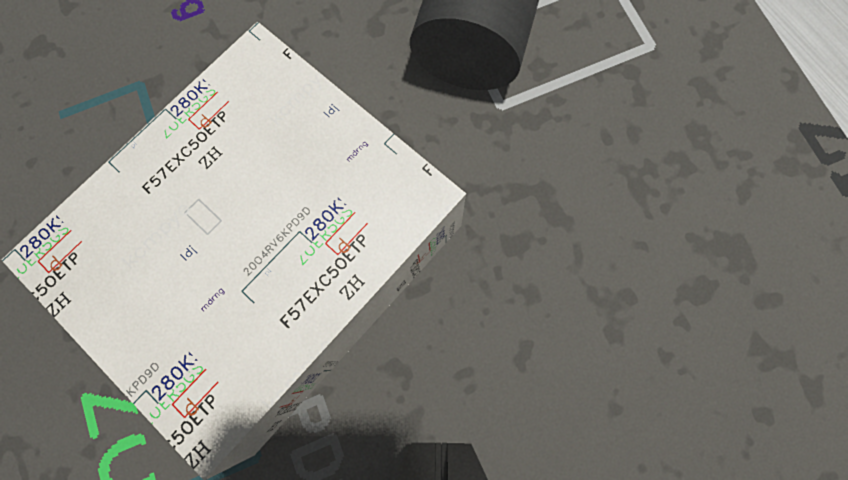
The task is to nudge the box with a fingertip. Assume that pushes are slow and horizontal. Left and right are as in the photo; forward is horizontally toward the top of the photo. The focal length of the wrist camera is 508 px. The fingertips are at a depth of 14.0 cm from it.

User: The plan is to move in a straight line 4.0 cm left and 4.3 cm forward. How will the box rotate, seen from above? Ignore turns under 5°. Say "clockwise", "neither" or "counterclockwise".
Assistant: neither
